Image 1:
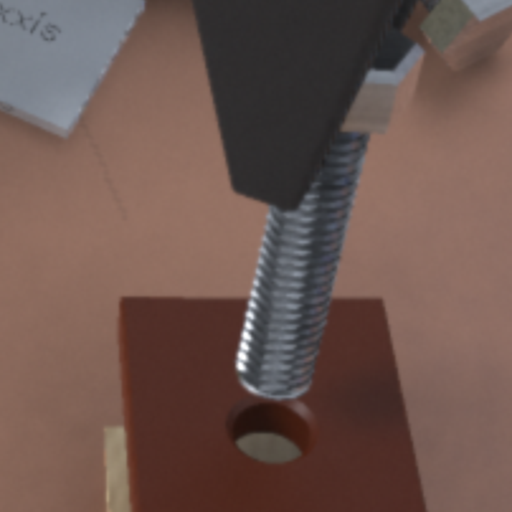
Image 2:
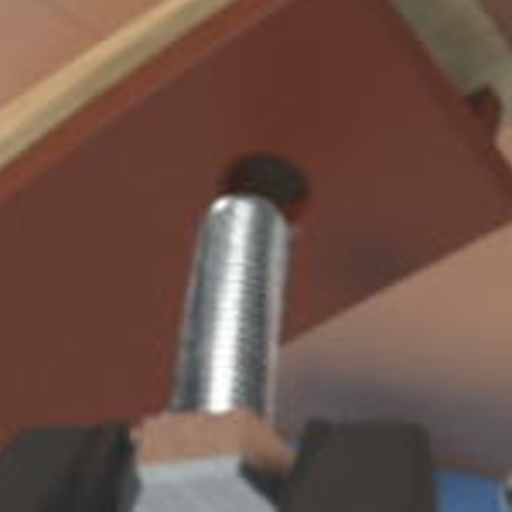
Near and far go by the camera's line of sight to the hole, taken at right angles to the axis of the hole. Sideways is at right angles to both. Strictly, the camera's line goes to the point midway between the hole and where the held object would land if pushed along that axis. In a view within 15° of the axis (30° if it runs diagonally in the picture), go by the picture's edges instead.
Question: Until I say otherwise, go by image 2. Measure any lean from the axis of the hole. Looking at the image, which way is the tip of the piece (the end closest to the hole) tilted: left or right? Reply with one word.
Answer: left
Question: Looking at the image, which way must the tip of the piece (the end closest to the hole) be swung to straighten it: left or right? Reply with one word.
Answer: right
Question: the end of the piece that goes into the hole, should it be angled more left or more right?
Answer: right
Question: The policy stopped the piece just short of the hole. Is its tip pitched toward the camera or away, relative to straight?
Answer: Its tip is pitched away from the camera.
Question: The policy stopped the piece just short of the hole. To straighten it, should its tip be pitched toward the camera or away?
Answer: Its tip should be pitched toward the camera.
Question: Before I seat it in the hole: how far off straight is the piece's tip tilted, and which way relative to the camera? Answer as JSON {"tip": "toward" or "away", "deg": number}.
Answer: {"tip": "away", "deg": 5}
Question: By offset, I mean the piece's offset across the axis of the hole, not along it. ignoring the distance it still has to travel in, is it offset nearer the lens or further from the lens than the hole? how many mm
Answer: nearer the lens, 1 mm
